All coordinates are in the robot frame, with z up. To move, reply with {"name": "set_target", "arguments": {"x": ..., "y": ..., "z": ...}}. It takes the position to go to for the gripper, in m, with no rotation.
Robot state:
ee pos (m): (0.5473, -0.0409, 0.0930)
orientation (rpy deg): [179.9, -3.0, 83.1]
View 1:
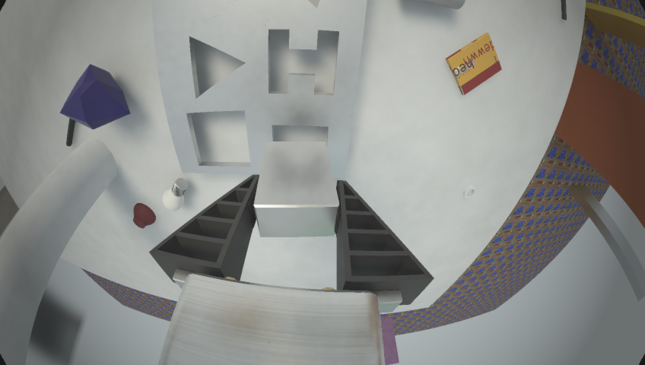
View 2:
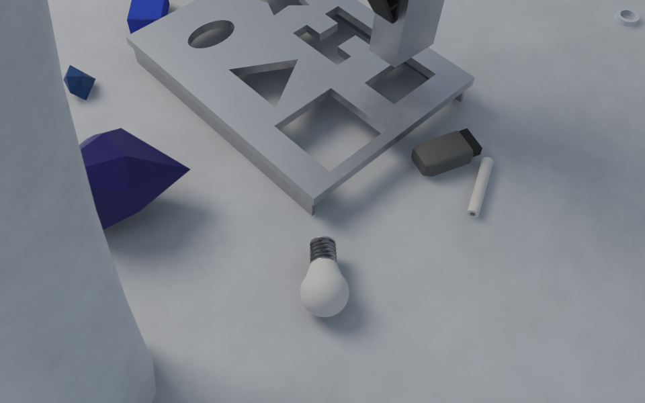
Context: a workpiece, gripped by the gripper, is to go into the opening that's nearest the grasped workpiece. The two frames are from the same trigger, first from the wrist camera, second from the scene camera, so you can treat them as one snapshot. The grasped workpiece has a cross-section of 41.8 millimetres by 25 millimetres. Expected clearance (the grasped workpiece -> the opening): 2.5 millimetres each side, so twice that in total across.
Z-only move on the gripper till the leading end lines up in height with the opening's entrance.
{"name": "set_target", "arguments": {"x": 0.5473, "y": -0.0409, "z": 0.0648}}
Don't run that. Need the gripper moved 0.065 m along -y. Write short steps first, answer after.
Now at (0.5473, -0.0409, 0.0930)
Move by (0.0000, -0.0650, 0.0000)
x: 0.5473 + 0.0000 = 0.5473
y: -0.0409 - 0.0650 = -0.1059
z: 0.0930 + 0.0000 = 0.0930
Final answer: {"name": "set_target", "arguments": {"x": 0.5473, "y": -0.1059, "z": 0.0930}}
